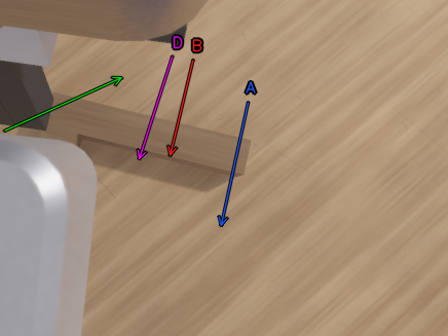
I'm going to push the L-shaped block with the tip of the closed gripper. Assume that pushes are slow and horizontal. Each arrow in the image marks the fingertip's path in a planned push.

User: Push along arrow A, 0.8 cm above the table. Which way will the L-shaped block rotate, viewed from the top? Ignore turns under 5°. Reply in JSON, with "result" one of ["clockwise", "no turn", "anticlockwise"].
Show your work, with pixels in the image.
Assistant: The push goes from [248, 102] to [221, 225].
In the image, it goes mostly down.
The center of mass is at [125, 141].
The push's line passes right of the center of mass.
Pushing down, right of the center of mass, turns it clockwise.
Answer: {"result": "clockwise"}
